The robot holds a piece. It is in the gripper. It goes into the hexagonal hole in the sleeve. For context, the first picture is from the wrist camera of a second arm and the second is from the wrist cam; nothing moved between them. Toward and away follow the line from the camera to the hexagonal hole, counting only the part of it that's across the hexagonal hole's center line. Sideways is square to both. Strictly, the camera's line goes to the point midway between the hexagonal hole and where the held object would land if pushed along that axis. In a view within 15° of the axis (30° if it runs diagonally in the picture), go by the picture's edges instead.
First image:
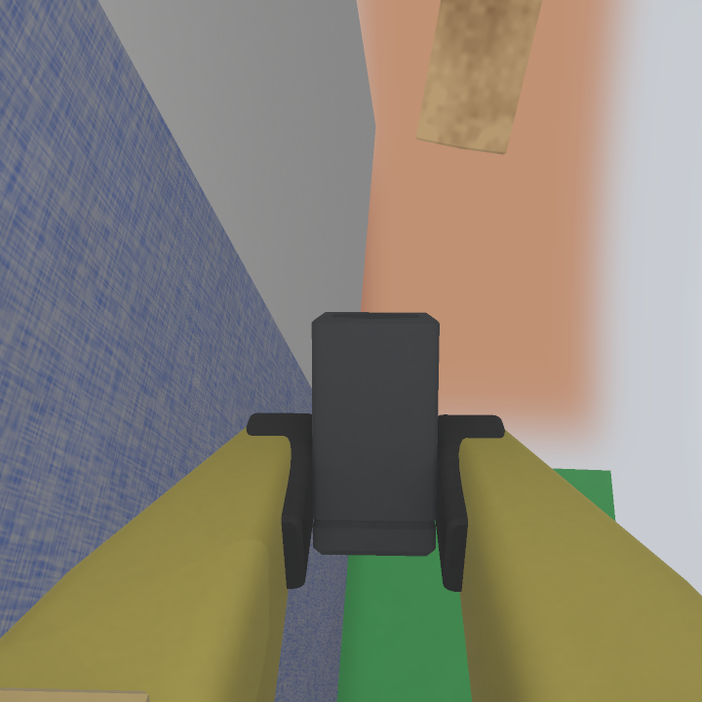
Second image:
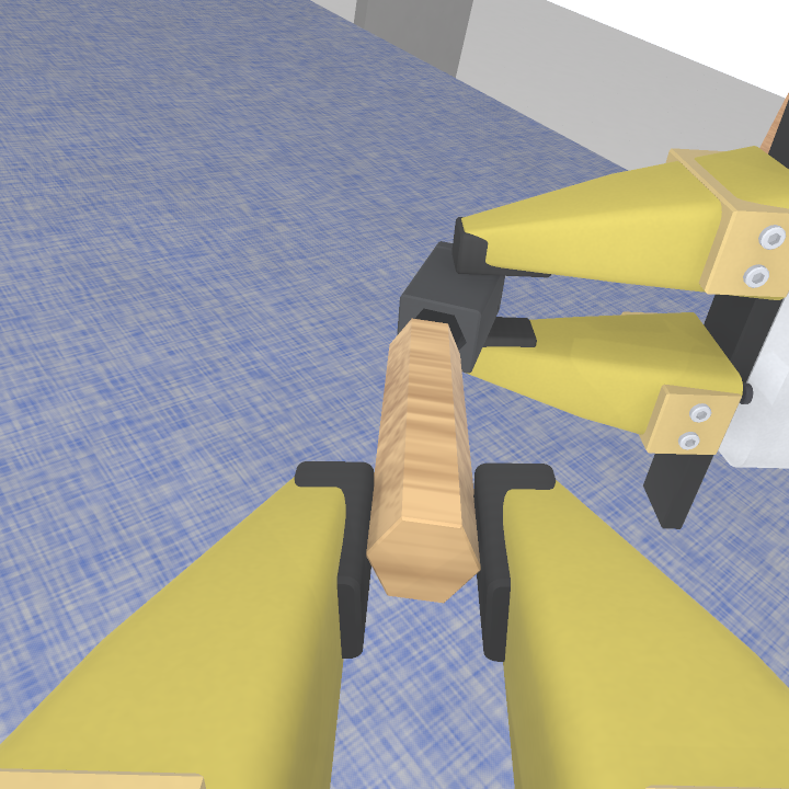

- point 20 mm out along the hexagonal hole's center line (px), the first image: [376, 153]
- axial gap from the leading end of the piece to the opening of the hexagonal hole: 20.4 mm
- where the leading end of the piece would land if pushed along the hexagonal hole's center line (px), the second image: [455, 295]
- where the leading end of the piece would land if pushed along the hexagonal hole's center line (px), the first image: [455, 317]

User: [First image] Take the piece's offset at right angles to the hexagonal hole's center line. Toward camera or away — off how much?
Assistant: 2.2 mm toward the camera.

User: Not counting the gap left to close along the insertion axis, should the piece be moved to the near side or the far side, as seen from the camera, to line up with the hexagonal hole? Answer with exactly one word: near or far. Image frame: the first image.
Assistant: far
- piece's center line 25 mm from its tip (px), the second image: [424, 422]
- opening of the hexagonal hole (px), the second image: [436, 335]
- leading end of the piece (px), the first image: [459, 145]

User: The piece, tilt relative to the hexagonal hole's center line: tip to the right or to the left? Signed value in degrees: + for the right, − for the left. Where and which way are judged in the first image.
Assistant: -10

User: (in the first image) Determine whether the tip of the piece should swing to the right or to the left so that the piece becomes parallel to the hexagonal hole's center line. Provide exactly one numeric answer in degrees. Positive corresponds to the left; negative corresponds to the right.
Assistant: -10

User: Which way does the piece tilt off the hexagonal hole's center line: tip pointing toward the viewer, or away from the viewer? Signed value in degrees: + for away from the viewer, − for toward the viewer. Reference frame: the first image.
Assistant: 15

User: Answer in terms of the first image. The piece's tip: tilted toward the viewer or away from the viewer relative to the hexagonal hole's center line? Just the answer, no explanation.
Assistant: away
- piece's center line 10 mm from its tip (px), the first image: [478, 53]
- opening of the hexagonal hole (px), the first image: [375, 315]

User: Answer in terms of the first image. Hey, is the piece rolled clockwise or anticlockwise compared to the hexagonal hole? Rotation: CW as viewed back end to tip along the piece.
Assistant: clockwise
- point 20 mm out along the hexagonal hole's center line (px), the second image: [405, 390]

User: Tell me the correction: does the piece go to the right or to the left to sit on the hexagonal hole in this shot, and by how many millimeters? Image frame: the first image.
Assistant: To the left, 9.9 millimeters

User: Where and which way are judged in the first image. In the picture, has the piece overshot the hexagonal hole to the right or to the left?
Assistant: It has overshot to the right.
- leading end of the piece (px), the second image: [424, 349]

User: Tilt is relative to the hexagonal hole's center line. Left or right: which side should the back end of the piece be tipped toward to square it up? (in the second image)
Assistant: Left

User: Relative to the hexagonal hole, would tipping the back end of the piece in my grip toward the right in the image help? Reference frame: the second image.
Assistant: No
